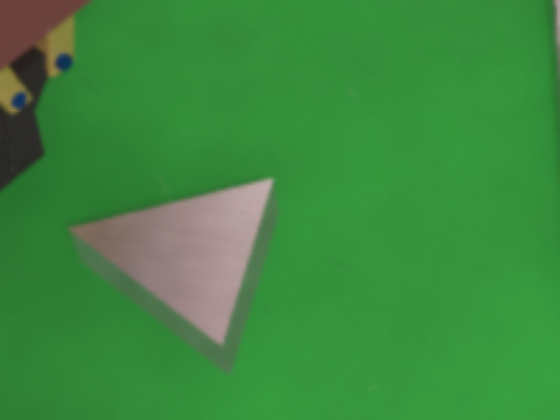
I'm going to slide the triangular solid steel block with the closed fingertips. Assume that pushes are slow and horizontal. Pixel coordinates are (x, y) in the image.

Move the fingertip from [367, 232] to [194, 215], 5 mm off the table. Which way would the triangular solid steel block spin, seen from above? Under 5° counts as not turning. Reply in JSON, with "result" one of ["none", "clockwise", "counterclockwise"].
{"result": "counterclockwise"}
